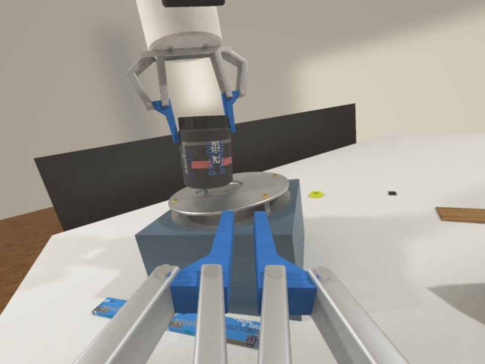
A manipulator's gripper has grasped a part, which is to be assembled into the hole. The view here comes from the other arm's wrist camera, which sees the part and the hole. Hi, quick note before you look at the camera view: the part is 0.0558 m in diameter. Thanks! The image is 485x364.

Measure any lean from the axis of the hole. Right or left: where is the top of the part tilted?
right
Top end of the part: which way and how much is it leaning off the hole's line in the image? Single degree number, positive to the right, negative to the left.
6°
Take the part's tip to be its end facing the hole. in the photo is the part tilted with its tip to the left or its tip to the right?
left
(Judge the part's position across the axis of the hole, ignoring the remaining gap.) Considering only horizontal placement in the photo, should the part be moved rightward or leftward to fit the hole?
It should be moved rightward.
